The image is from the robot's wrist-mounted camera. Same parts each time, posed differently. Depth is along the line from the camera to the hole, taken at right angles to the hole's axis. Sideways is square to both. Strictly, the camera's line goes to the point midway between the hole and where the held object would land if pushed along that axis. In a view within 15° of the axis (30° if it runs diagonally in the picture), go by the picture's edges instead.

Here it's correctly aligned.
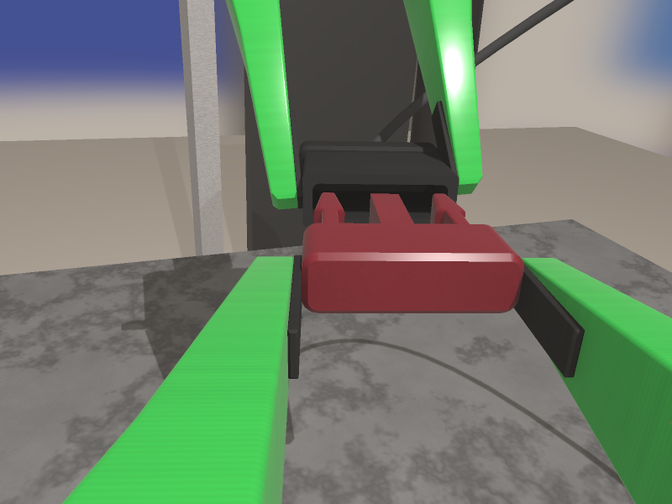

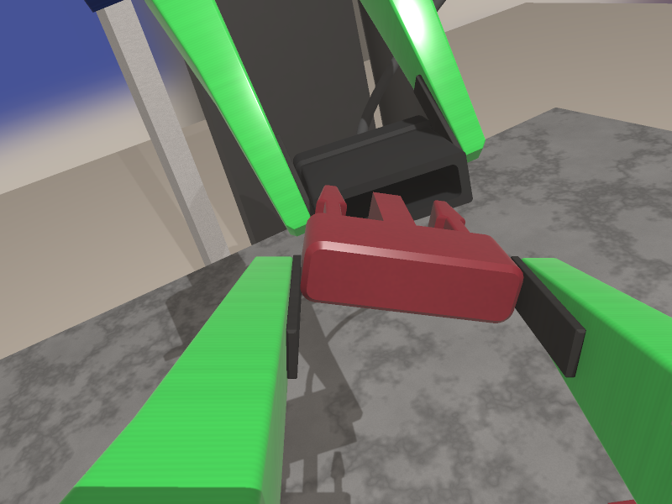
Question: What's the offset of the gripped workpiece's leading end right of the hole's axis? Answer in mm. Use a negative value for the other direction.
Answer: -4

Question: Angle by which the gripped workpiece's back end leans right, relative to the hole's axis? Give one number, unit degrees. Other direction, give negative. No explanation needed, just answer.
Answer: -7

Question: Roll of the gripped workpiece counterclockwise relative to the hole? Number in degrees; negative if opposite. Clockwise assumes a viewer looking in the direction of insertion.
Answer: -24

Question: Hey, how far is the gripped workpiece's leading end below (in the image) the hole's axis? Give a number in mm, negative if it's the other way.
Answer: 1

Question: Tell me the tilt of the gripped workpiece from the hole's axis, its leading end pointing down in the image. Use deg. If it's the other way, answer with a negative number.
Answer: 4

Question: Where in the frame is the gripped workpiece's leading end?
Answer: [383, 209]

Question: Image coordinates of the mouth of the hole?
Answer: [395, 200]

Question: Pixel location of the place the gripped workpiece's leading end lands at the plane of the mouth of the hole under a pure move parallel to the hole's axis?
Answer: [379, 204]

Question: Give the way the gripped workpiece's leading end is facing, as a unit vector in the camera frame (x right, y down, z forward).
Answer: [-0.04, -0.39, 0.92]

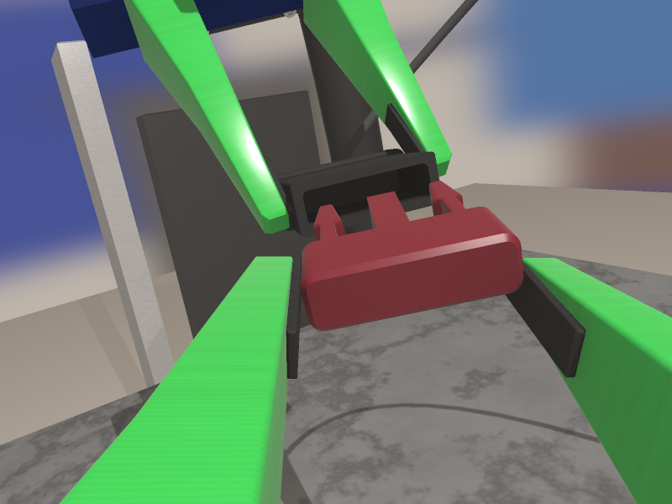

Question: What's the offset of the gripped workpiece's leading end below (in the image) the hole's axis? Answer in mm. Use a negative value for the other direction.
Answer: 3

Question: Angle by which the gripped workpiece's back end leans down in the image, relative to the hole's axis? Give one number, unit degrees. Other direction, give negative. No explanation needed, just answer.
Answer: 15

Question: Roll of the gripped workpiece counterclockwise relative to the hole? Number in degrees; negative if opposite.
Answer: 1

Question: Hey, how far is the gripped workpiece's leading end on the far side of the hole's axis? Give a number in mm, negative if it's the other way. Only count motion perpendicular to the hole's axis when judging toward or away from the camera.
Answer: 1

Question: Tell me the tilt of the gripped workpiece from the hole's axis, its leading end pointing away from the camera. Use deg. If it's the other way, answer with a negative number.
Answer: 7

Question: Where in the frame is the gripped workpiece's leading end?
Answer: [383, 209]

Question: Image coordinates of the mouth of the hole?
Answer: [369, 193]

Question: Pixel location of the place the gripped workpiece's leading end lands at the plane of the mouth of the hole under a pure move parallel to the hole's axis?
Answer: [371, 206]

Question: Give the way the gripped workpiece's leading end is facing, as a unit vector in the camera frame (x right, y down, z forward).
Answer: [-0.04, -0.39, 0.92]

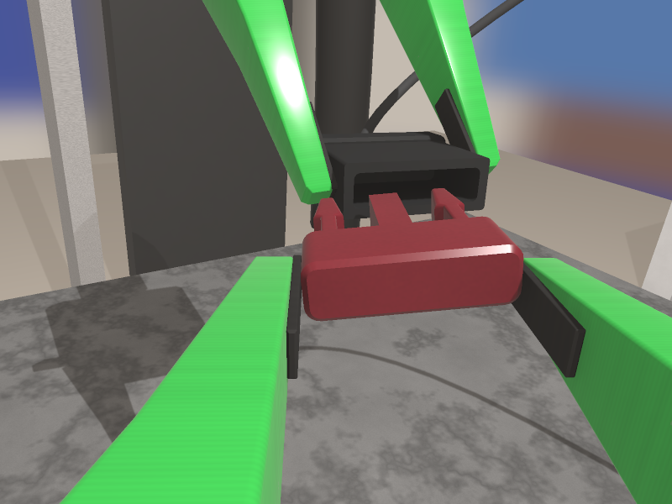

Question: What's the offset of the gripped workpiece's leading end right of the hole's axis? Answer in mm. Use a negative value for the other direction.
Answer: -10

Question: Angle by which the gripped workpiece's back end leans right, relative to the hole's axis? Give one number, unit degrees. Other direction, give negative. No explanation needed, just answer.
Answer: -14

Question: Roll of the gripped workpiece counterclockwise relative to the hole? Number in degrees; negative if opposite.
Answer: 6

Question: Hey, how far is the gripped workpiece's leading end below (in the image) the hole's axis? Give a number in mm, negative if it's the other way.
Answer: 3

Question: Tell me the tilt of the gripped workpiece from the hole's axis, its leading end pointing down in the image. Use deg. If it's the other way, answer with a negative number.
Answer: -1

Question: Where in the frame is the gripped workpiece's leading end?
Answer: [383, 209]

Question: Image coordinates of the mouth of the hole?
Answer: [418, 188]

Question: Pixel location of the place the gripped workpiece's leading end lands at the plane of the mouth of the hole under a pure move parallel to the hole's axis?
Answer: [377, 205]

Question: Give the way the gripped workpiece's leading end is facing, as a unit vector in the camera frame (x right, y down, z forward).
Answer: [-0.04, -0.39, 0.92]

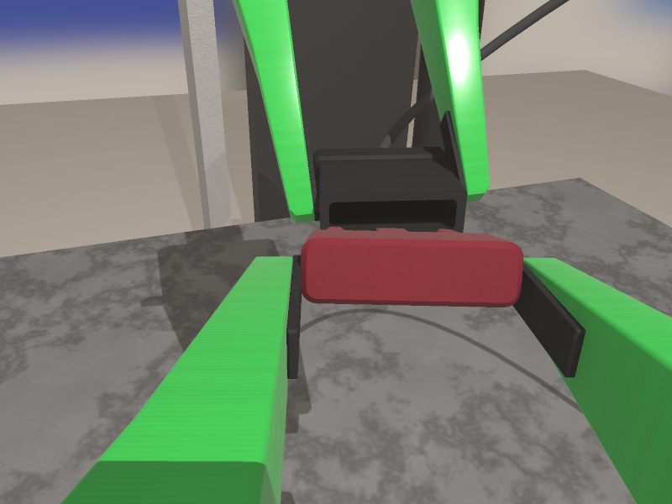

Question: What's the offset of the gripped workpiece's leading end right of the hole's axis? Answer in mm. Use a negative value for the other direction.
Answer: -3

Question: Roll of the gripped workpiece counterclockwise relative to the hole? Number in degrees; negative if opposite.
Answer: -2

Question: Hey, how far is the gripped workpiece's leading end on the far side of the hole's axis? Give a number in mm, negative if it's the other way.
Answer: 1

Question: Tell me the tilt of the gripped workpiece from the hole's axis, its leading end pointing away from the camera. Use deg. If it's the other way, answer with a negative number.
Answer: 20

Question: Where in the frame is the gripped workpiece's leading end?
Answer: [389, 244]

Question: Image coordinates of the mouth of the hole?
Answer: [392, 216]

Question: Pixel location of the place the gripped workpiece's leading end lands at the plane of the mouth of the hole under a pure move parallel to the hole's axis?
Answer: [382, 222]

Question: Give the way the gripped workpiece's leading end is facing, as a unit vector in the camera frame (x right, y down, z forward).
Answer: [0.01, -0.14, 0.99]

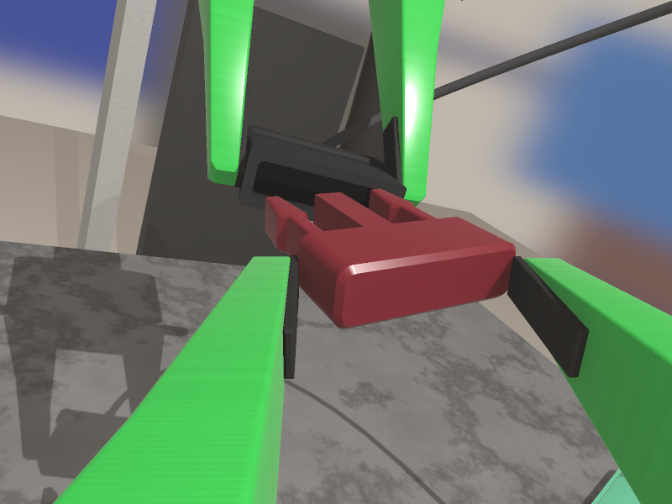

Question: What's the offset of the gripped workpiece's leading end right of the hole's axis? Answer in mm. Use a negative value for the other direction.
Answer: -1

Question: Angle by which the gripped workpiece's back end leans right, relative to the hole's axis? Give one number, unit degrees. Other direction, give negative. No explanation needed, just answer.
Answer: 13

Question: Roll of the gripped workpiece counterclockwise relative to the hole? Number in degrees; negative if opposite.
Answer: 13

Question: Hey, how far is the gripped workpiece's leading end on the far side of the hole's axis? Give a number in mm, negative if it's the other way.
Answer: 2

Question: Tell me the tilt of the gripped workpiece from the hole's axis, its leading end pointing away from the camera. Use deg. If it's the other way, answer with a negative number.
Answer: -14

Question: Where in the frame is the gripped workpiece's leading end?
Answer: [325, 209]

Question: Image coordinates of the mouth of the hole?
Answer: [324, 195]

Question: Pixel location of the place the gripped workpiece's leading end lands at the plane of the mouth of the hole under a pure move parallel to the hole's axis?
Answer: [322, 204]

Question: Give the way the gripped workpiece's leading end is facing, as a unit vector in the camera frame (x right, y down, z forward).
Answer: [-0.46, -0.38, 0.80]
